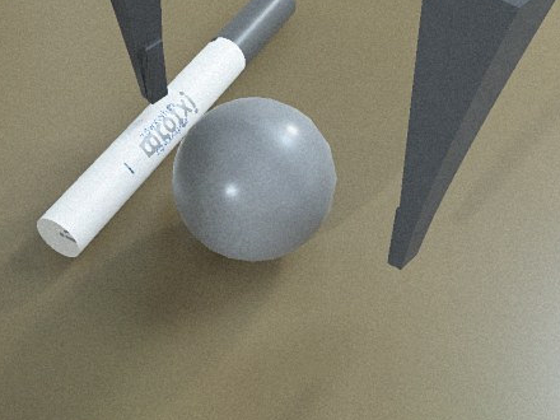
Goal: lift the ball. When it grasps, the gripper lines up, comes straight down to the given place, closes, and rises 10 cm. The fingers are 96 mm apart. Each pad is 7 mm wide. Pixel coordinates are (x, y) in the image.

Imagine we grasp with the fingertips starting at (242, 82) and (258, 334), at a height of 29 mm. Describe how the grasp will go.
It's held firmly, and lifts cleanly.
